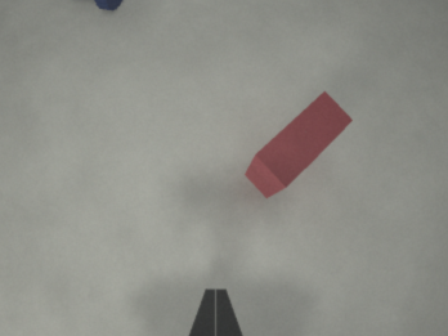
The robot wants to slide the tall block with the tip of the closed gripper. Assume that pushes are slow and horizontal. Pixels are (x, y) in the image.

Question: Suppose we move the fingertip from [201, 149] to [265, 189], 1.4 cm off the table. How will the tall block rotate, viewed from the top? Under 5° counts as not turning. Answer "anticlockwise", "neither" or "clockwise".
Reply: anticlockwise
